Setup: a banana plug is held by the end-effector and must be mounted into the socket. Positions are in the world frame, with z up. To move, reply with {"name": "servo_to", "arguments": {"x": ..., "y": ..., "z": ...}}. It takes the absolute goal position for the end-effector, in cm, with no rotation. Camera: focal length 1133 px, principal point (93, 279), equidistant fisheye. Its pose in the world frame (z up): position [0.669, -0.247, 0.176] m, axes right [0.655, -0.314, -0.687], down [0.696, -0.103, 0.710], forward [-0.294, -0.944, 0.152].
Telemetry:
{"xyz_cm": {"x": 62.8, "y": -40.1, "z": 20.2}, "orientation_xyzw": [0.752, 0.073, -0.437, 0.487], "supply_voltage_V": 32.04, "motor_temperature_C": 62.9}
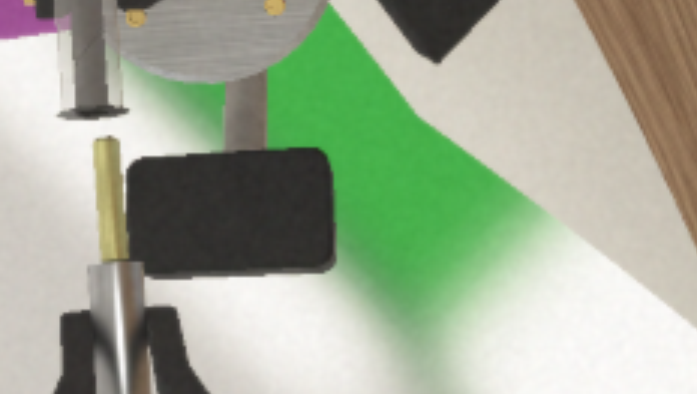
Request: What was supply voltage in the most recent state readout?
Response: 32.04 V
